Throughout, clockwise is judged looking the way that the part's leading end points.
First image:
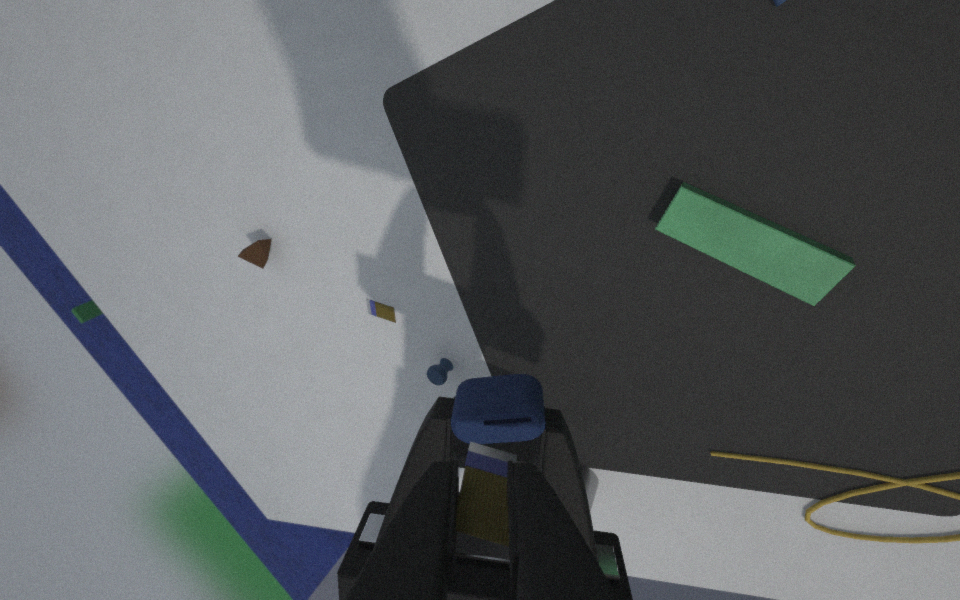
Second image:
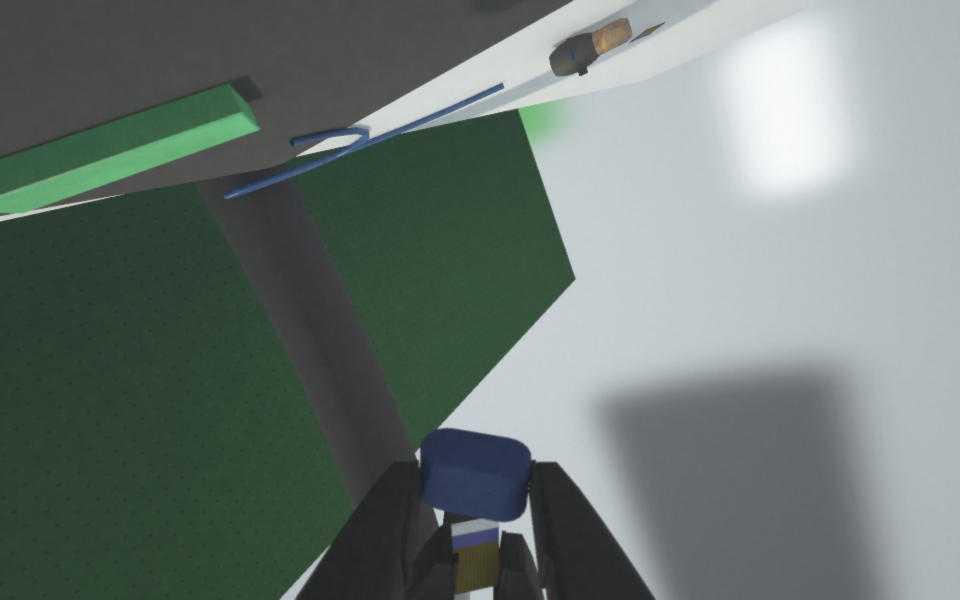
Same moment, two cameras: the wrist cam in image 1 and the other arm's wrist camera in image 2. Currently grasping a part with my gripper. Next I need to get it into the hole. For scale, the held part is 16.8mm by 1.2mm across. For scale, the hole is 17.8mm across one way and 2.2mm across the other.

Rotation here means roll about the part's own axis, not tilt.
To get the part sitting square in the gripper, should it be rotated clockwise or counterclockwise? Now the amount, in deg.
counterclockwise, 14 deg

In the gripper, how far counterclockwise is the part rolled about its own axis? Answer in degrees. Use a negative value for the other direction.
-14

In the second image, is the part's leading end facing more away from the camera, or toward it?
toward
